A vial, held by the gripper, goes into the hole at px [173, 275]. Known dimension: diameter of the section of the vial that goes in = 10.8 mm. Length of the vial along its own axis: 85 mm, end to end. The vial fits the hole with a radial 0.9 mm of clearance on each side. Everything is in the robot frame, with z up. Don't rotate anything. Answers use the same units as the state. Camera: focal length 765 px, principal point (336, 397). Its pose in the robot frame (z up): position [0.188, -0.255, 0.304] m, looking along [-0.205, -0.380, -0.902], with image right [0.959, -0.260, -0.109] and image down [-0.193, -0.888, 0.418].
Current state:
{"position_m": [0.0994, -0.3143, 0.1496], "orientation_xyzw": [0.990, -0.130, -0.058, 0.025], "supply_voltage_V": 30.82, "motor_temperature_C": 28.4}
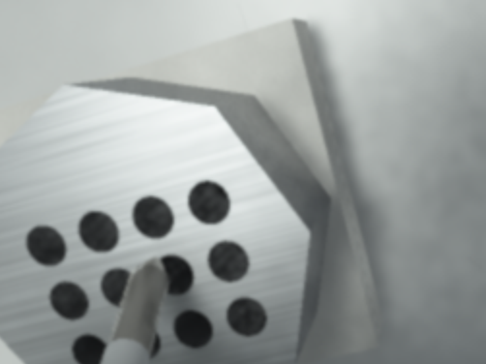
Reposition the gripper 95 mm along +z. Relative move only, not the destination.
[0.0000, 0.0000, 0.0950]
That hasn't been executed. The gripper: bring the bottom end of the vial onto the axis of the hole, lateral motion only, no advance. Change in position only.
[0.0019, -0.0063, 0.0000]
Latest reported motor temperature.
28.4 C
